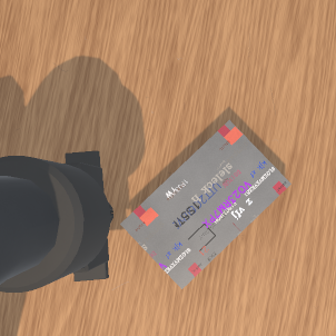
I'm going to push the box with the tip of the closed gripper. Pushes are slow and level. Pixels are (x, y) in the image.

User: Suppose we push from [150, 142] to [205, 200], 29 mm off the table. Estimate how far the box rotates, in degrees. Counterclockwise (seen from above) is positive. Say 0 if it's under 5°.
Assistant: 0
